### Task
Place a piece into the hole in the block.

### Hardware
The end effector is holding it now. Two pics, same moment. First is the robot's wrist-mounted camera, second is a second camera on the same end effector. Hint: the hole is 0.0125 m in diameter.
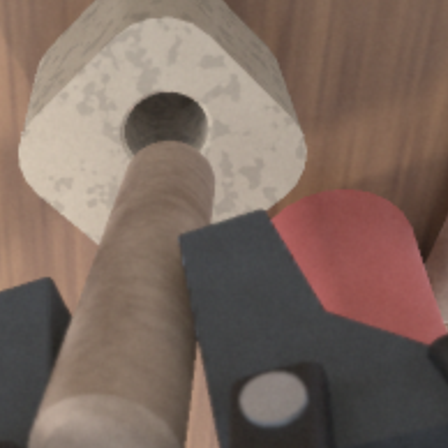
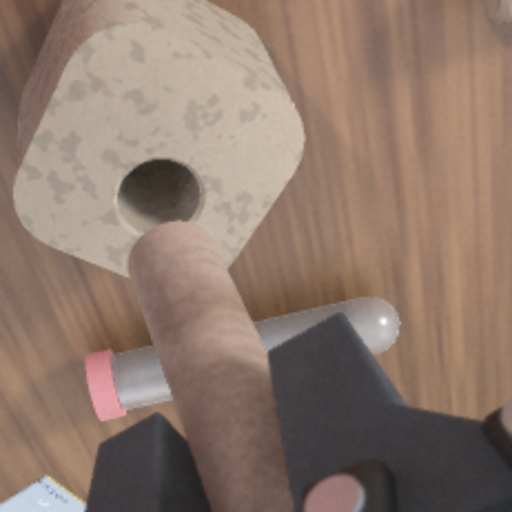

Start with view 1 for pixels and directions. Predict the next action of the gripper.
Tilt the piece's back end 6 degrees to the right and 8 degrees further from the camera, pivoting on its leading end. Then push it straight in.
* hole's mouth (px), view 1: [166, 132]
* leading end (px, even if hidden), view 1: [169, 180]
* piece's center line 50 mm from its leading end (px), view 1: [120, 389]
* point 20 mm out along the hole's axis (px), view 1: [170, 198]
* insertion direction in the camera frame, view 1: [0.12, -0.58, 0.81]
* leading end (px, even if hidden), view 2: [169, 254]
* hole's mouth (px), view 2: [159, 200]
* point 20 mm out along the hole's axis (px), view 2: [173, 274]
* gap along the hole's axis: 15.0 mm
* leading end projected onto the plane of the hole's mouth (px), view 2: [158, 200]
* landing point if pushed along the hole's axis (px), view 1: [166, 133]
